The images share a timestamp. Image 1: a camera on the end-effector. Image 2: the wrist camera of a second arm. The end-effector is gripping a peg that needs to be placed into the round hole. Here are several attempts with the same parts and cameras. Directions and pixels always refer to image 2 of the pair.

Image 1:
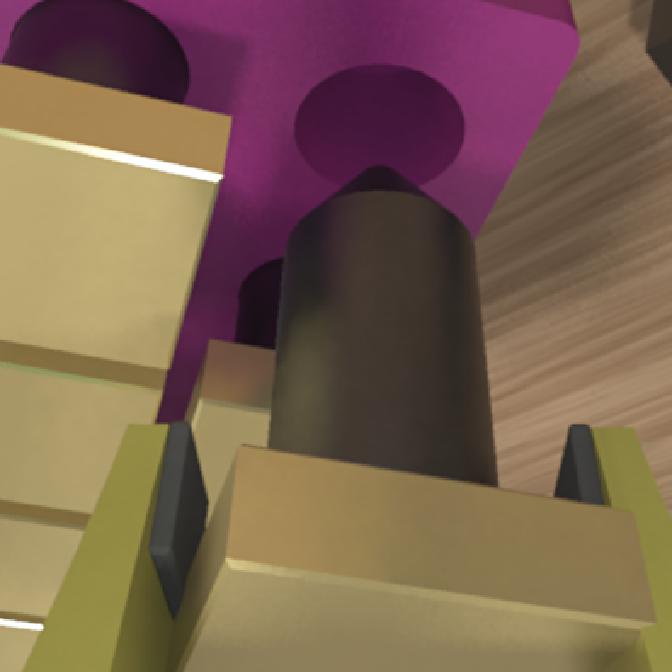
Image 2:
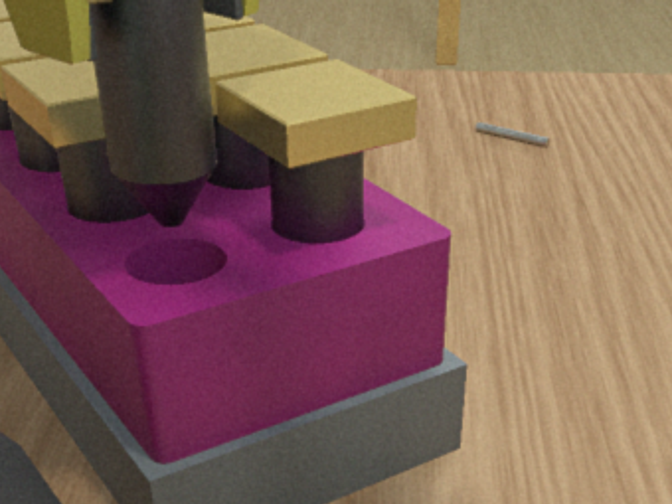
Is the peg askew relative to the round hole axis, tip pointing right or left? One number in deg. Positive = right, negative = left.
0.0
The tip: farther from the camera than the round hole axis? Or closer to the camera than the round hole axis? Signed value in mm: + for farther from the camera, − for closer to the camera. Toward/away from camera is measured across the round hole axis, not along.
0.0
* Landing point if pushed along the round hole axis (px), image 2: (176,260)
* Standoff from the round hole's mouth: 10.3 mm

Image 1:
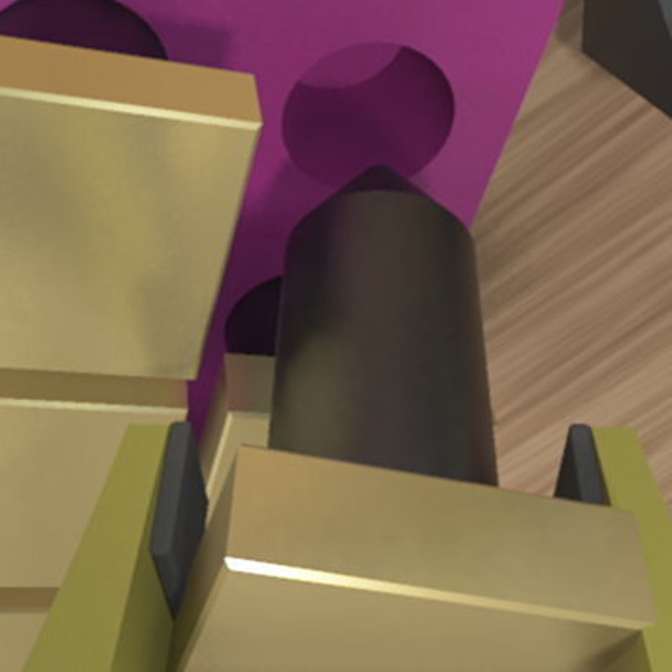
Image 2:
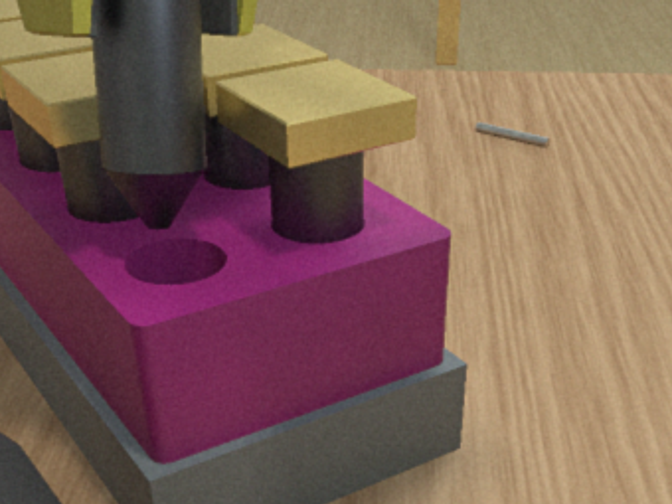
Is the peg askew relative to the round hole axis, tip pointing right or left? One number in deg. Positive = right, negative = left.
-4.1
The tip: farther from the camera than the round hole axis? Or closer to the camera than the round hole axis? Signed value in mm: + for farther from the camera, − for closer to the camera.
+4.1
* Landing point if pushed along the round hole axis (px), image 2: (162,254)
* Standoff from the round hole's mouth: 7.5 mm

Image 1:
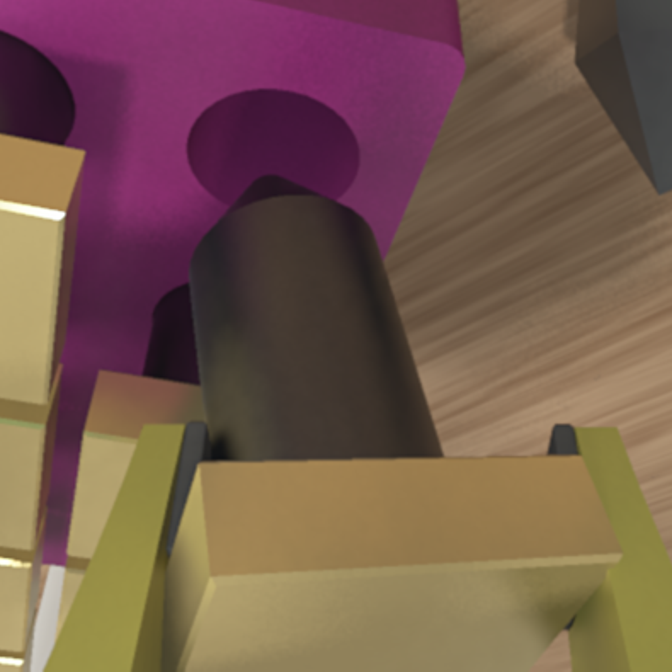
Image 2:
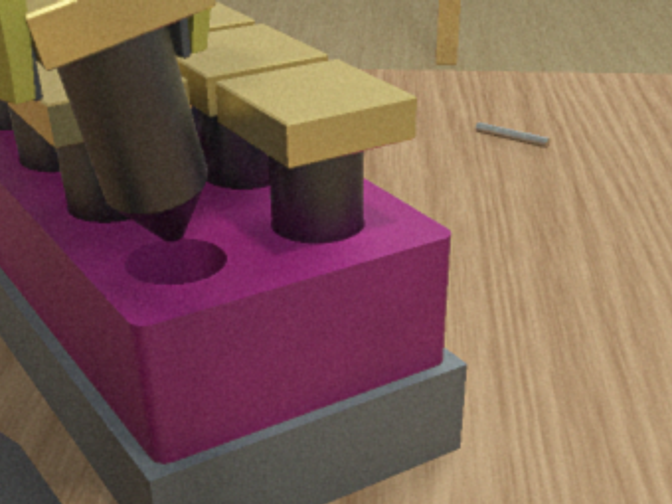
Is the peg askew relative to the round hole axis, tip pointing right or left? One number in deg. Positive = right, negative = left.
+9.4
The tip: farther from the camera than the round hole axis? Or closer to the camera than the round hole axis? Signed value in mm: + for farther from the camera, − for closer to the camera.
+0.1
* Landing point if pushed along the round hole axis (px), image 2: (176,260)
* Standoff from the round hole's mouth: 7.0 mm
